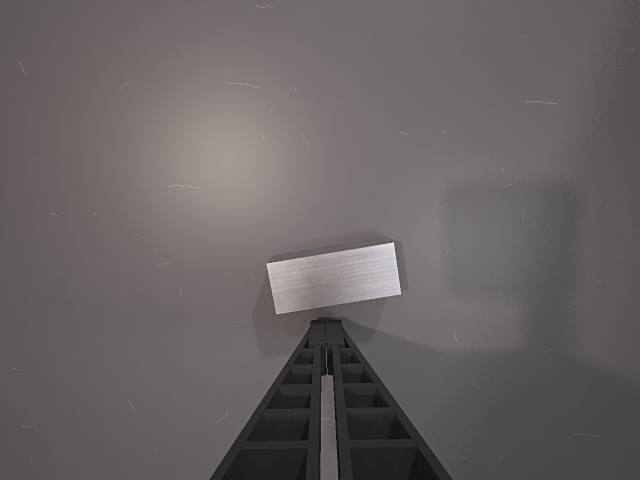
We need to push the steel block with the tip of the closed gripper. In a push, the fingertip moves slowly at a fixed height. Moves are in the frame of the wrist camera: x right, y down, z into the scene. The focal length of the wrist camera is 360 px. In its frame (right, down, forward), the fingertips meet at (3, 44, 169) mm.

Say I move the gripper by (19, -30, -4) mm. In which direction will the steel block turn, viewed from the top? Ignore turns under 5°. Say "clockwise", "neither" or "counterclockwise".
counterclockwise

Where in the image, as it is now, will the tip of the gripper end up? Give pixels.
(366, 271)

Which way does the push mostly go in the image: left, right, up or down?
up

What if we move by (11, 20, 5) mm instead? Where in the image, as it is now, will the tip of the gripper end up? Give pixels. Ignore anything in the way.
(347, 372)

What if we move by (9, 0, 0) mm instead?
(346, 334)
